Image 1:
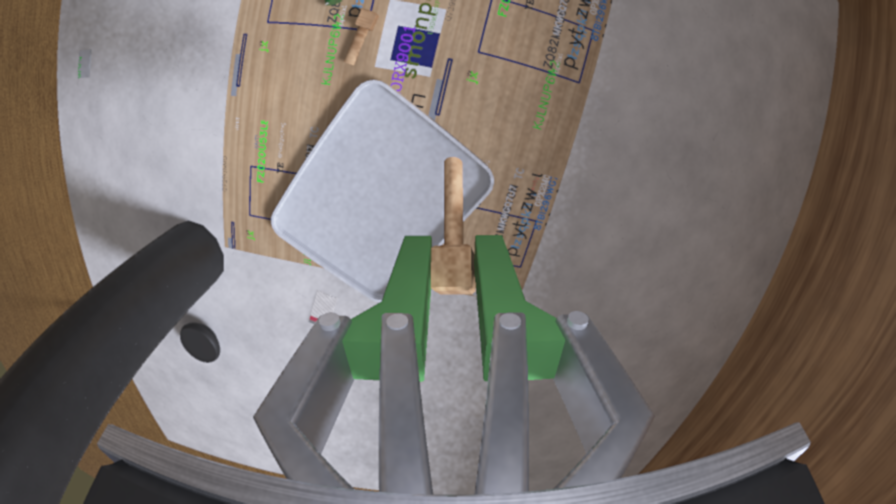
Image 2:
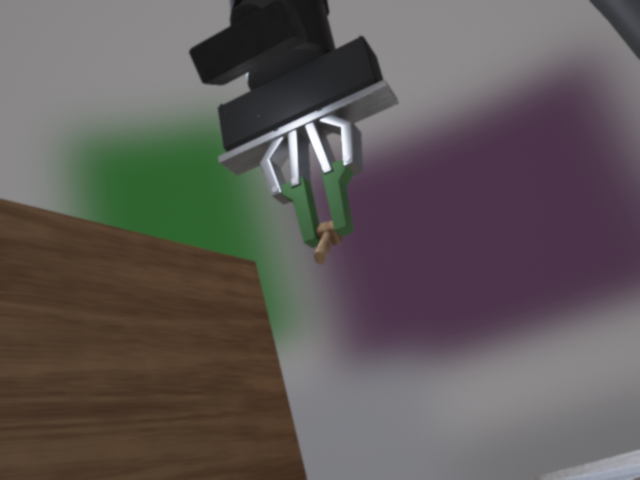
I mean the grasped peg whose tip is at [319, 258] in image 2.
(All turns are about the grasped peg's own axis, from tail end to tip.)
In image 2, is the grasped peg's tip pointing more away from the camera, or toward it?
toward
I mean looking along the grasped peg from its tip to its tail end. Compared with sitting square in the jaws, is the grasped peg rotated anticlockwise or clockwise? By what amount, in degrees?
clockwise, 9 deg
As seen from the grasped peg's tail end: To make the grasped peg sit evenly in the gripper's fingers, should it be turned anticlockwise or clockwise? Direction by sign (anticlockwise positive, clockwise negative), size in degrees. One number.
-9
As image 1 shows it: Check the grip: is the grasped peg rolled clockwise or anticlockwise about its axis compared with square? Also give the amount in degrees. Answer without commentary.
anticlockwise, 9 deg
